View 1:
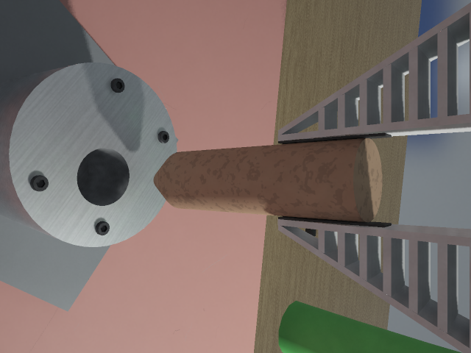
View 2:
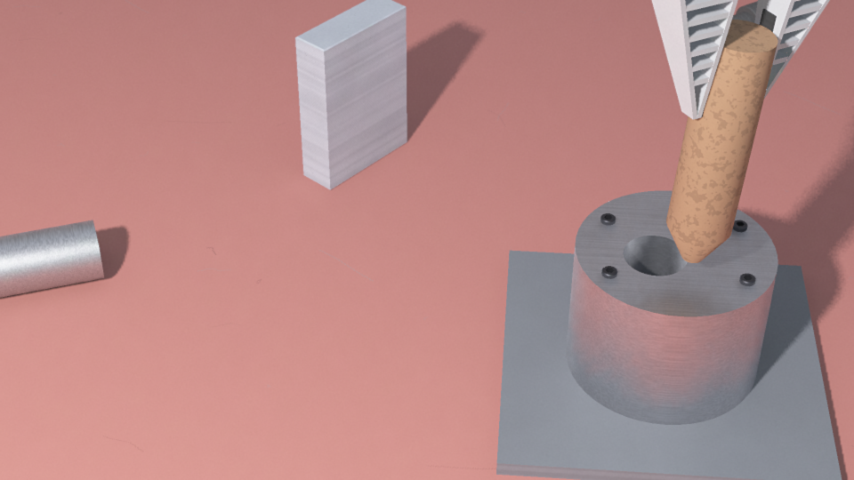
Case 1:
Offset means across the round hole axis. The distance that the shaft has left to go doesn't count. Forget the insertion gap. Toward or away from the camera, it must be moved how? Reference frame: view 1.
Toward the camera

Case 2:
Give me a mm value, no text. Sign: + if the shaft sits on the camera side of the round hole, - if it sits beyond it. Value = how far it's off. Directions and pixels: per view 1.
-18.2

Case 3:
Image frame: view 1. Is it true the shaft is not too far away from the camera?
No

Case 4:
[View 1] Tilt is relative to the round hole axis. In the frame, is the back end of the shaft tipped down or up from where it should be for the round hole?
up
